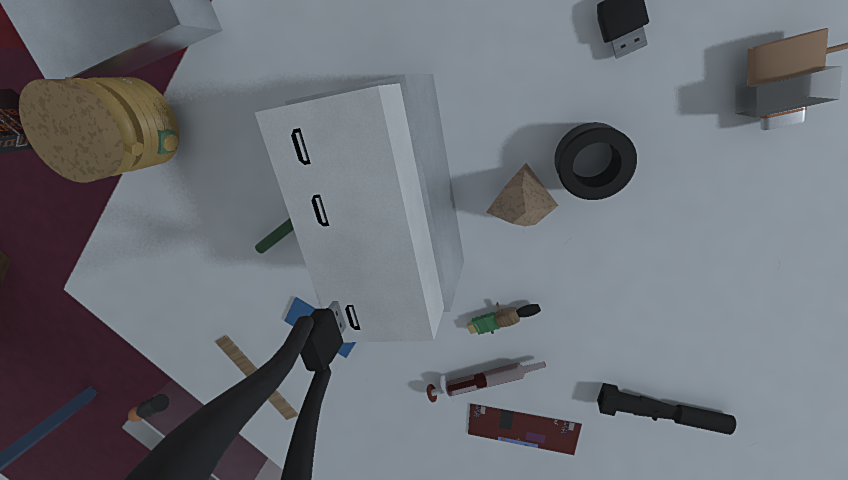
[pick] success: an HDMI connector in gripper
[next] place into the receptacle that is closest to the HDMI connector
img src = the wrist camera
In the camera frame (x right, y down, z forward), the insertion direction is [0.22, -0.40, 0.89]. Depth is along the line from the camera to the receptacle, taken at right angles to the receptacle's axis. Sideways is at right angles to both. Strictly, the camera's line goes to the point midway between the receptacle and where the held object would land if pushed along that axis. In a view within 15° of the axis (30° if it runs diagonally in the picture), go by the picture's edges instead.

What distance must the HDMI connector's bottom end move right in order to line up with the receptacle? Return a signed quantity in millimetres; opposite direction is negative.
6.4
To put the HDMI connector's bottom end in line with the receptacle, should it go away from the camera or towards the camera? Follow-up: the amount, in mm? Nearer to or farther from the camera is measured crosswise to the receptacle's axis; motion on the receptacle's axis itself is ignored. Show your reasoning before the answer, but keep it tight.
Tip at (338, 313), receptacle at (352, 317)
Gap along the axis ≈ 10.2 mm
Pushed straight in, it lands at (347, 301)
Its miss has a component of 10.4 px towards the camera
Scale that way ≈ 1.61 px/mm
Offset = 10.4 / 1.61 = 6.5 mm
So: 6.5 mm away
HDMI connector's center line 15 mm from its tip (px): (323, 335)
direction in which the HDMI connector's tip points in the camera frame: [0.22, -0.42, 0.88]
